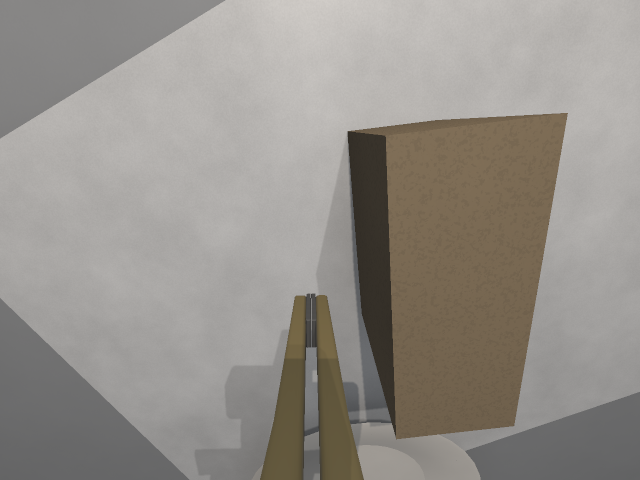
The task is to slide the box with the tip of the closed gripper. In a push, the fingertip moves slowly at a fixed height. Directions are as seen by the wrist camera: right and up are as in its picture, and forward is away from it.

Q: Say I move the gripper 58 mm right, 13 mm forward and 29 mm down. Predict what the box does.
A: It slides, and turns counterclockwise by about 25° (seen from above).

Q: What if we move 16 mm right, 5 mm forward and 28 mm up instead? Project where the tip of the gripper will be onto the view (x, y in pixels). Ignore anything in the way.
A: (349, 236)

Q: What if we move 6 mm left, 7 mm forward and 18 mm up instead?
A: (297, 260)
